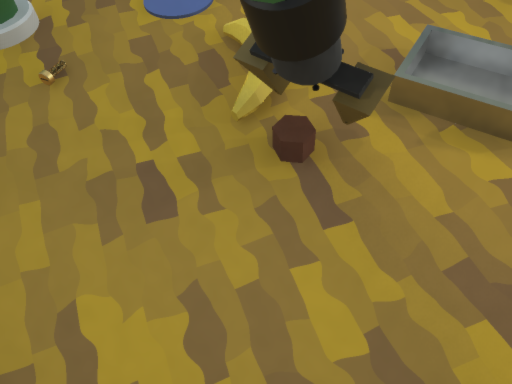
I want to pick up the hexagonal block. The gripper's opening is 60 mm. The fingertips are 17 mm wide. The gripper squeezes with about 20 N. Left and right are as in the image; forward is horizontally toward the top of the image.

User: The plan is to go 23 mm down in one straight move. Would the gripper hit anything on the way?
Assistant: No
